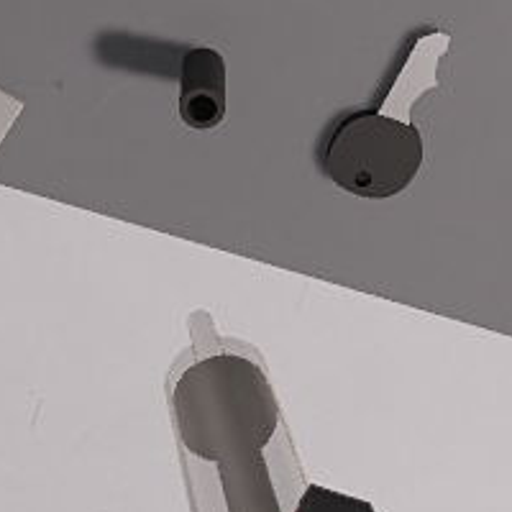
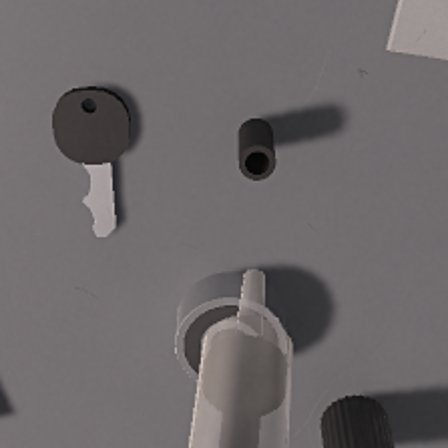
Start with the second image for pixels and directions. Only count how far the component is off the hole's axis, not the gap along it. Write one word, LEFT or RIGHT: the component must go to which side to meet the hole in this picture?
RIGHT

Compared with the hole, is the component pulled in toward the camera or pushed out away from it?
Pulled in

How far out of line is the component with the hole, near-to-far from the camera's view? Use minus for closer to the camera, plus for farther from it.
-4 mm

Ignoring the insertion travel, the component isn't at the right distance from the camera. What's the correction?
Move it farther from the camera.

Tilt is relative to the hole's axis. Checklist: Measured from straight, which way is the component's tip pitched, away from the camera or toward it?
The tip is pitched 11° toward the camera.

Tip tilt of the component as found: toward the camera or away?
As found, the tip is tilted 11° toward the camera.

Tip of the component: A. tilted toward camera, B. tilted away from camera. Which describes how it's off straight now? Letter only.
A

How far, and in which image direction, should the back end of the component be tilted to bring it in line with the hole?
5° to the right

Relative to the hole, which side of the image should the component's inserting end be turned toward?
Left

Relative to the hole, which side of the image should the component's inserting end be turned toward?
Left
